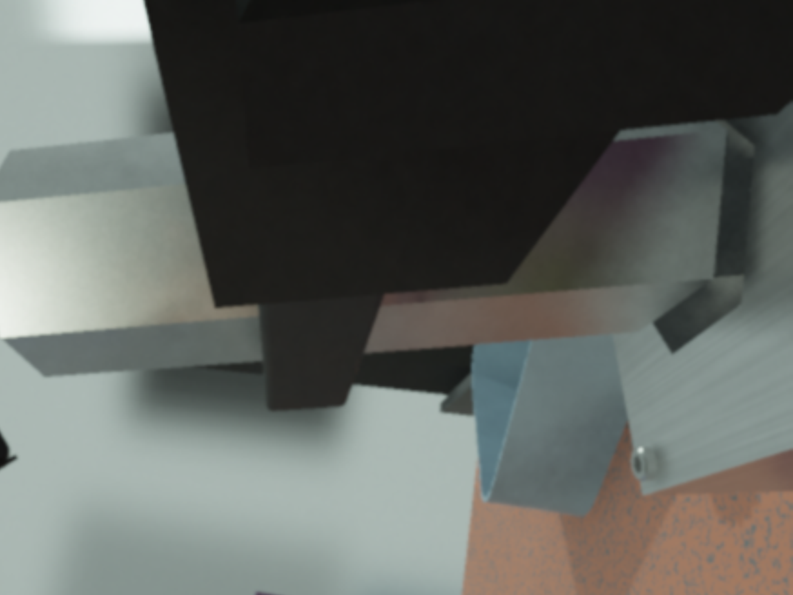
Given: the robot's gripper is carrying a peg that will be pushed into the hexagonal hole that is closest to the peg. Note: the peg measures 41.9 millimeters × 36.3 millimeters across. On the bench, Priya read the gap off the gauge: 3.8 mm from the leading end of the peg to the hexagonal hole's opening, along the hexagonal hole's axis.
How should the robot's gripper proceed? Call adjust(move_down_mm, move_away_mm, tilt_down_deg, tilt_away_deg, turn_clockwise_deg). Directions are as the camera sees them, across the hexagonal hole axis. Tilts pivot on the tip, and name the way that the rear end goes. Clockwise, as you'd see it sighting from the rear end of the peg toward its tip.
adjust(3.4, -1.1, 1, 7, 0)

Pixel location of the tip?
(652, 211)

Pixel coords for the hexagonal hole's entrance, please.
(679, 228)

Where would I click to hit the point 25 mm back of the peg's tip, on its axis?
(503, 224)

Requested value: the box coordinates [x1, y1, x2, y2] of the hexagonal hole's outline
[629, 96, 752, 349]

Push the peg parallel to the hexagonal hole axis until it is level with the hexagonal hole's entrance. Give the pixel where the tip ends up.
(677, 208)
